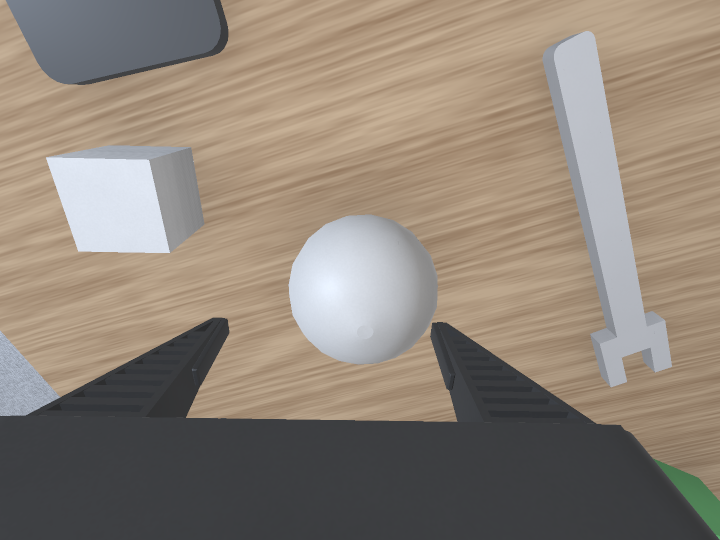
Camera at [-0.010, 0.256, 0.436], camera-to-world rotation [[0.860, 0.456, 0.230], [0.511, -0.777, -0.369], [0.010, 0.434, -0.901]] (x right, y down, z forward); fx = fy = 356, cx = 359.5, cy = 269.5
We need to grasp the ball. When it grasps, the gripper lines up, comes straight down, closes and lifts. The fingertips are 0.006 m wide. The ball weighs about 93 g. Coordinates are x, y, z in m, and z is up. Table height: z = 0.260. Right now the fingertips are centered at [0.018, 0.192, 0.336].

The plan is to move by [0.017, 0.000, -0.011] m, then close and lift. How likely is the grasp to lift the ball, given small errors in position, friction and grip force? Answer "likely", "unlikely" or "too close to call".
unlikely

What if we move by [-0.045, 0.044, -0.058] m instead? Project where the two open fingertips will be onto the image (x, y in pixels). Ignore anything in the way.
[210, 118] and [377, 124]

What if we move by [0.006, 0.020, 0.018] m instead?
[256, 319] and [503, 324]

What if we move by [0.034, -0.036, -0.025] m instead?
[287, 381] and [435, 384]

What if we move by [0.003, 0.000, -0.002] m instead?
[238, 324] and [436, 328]
